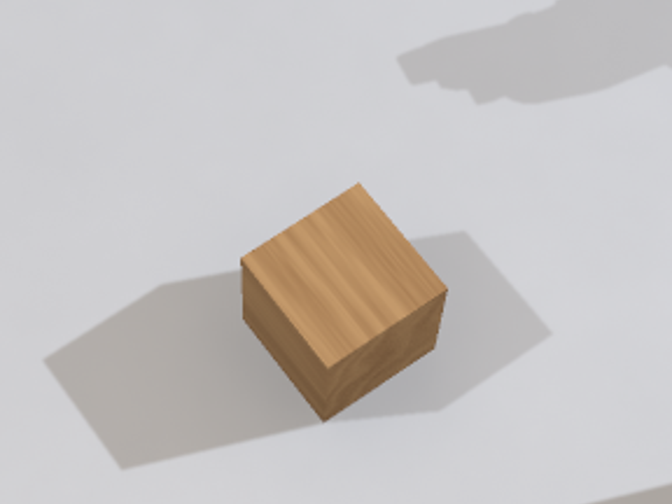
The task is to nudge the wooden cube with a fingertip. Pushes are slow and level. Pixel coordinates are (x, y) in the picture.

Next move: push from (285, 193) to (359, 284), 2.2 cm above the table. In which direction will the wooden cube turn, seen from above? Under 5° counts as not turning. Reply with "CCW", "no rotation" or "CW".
CW
